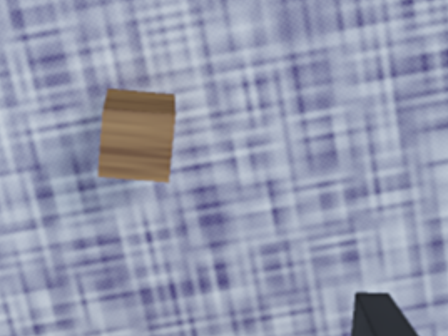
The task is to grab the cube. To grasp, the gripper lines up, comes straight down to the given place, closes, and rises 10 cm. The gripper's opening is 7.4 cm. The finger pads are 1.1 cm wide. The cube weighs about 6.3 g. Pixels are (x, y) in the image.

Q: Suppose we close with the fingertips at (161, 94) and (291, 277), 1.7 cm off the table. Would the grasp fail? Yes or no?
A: Yes
